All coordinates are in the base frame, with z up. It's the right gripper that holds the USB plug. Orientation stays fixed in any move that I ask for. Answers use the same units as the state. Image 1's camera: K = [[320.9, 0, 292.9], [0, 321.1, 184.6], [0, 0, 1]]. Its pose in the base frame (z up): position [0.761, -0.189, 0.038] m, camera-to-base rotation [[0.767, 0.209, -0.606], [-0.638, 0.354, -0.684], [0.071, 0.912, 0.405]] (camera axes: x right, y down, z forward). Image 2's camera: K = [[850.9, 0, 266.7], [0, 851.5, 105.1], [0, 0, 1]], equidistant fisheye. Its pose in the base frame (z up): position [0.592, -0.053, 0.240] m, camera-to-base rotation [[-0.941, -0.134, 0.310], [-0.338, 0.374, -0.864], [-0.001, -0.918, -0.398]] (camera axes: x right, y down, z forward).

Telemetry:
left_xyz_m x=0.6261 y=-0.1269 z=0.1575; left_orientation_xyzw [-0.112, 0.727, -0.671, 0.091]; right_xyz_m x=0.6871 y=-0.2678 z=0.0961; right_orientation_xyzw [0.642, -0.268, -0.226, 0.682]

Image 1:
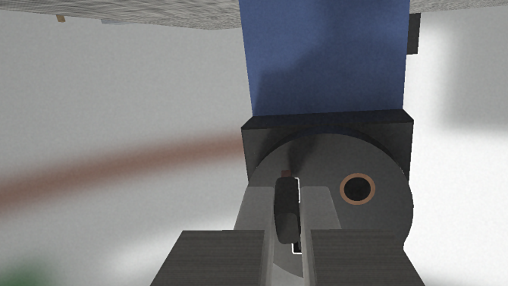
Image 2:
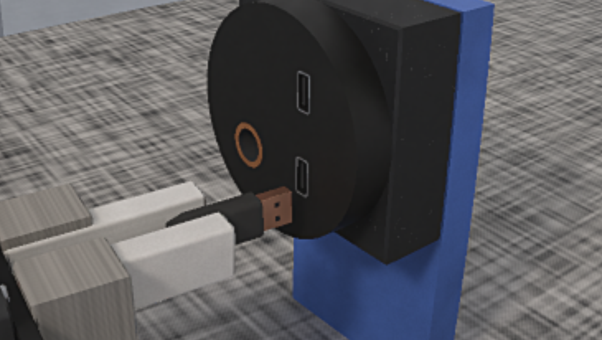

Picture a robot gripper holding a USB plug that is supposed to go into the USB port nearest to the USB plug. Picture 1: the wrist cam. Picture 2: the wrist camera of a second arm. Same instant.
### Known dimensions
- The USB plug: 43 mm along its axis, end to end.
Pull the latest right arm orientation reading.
[0.642, -0.268, -0.226, 0.682]
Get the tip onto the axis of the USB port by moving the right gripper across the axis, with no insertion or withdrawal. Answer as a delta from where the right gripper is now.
x=0.0013 y=-0.0009 z=0.0074
